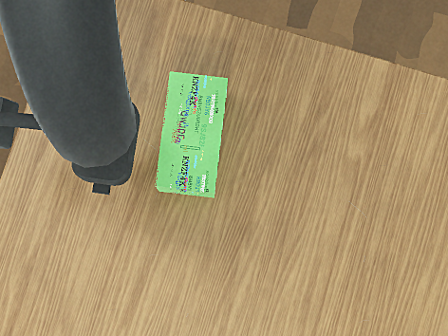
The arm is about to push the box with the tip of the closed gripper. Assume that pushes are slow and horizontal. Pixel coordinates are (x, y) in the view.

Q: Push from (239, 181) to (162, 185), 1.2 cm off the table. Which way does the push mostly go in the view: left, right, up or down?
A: left

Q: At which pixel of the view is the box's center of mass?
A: (192, 136)

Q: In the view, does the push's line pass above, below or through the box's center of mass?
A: Below it

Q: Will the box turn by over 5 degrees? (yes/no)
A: yes
